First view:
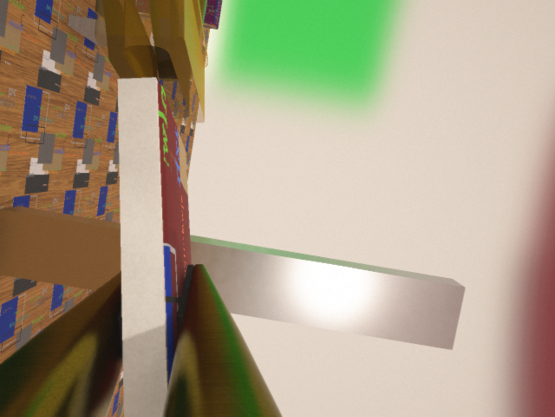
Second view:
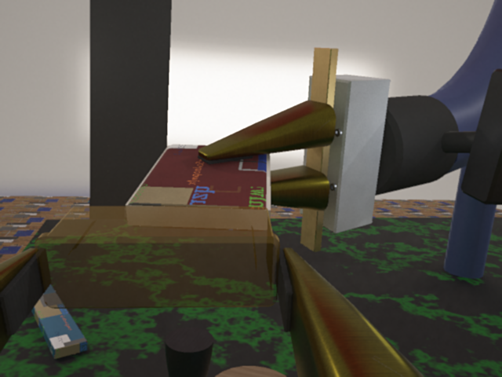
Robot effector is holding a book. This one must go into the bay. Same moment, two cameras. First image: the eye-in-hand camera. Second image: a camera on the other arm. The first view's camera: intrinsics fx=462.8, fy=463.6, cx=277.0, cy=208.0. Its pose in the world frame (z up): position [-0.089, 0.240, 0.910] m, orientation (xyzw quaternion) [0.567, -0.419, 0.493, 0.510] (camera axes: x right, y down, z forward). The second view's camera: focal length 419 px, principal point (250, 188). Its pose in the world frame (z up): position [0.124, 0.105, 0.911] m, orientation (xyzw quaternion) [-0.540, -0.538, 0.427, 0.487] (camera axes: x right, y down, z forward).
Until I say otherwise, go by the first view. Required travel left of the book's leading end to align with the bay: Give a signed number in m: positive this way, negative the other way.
-0.0012
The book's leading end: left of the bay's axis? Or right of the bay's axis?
Left
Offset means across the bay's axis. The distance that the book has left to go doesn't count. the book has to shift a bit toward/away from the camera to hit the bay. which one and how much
away, 8.4 mm
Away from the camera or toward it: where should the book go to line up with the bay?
Away from it
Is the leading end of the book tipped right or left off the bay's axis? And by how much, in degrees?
2.5 degrees left
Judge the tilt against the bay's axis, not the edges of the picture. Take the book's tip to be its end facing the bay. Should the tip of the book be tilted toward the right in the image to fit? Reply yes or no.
yes
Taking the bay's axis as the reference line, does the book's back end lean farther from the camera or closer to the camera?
Closer
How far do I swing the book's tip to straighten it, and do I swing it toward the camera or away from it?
5.1°, toward the camera
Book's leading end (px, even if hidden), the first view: (158, 124)
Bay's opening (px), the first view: (162, 89)
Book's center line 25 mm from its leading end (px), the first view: (160, 200)
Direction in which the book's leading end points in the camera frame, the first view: [-0.09, -0.98, 0.20]
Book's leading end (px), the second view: (196, 217)
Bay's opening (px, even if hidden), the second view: (172, 234)
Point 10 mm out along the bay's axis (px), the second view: (175, 223)
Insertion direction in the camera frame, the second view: [0.04, 0.34, -0.94]
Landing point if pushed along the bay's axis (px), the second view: (193, 233)
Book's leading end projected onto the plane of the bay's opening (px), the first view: (158, 79)
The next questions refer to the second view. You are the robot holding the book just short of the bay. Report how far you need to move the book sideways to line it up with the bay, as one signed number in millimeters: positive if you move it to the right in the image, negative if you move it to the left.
-8.1 mm
